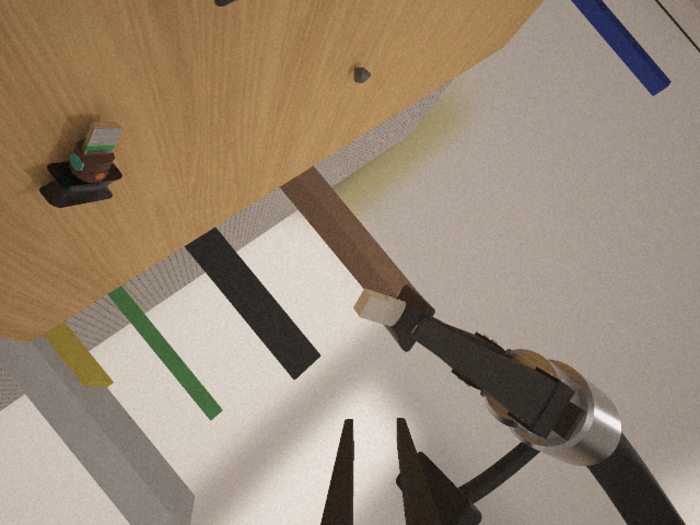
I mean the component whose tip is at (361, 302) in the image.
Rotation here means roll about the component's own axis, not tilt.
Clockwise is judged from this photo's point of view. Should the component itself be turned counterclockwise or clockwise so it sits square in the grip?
Counterclockwise
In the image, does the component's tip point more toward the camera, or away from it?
Toward
